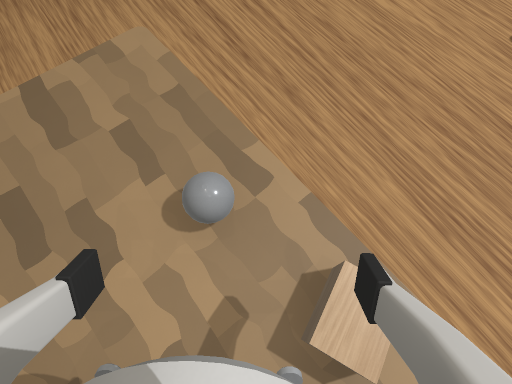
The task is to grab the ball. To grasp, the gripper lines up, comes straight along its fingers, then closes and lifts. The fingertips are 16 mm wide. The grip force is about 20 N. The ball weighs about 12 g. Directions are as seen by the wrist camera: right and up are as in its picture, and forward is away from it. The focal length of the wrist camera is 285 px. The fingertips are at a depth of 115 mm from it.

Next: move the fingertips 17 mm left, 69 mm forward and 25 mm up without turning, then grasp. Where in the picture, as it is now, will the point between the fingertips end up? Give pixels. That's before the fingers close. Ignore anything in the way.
[213, 201]

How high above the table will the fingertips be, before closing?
18 mm

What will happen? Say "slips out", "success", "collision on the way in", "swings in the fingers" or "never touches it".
success

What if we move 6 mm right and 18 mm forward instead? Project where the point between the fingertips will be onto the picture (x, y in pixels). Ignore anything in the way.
[246, 259]

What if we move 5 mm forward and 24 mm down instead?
[230, 325]

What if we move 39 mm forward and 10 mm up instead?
[236, 232]

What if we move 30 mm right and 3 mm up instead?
[304, 262]

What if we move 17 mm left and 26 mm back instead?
[168, 293]

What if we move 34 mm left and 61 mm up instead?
[146, 119]

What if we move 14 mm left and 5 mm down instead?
[194, 281]
